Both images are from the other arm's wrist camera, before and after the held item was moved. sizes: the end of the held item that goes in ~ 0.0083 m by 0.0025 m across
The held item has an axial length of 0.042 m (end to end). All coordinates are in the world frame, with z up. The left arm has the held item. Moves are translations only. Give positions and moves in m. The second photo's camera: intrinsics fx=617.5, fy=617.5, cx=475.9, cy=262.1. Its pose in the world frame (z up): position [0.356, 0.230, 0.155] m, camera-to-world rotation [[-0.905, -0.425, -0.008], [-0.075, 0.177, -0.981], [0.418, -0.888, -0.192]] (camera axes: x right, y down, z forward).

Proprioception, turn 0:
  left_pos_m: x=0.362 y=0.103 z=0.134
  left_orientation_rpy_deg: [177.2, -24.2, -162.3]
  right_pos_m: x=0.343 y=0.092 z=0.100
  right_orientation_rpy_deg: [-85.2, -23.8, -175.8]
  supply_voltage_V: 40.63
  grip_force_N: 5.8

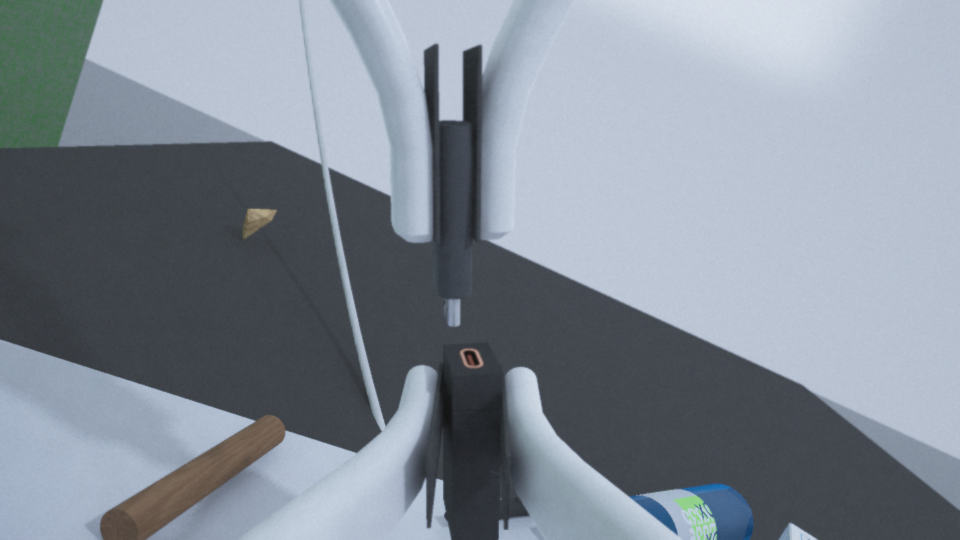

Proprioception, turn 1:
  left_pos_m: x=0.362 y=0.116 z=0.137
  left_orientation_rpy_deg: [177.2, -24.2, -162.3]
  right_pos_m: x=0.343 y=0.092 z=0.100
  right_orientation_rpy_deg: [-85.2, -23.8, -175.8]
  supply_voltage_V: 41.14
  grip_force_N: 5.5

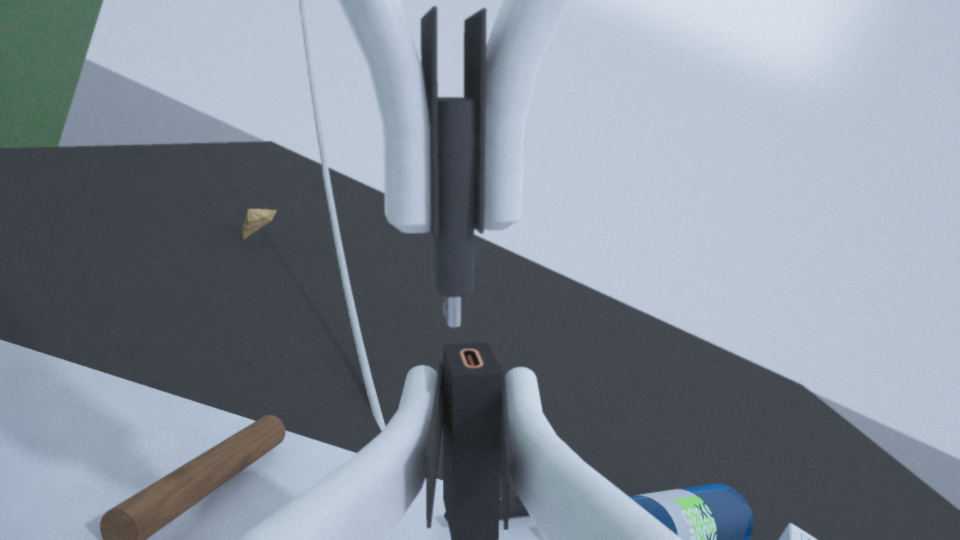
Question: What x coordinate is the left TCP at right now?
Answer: 0.362 m
